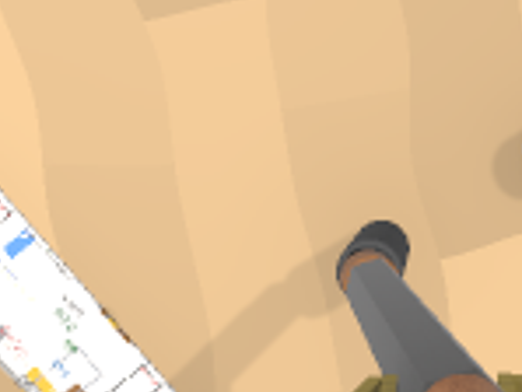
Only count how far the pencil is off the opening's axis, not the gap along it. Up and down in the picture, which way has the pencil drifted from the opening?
Up
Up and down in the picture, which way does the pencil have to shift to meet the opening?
Down
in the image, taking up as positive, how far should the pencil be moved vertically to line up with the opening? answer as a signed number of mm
-2.0 mm
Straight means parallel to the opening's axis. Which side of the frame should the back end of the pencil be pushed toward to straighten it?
Left
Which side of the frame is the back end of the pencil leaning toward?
Right
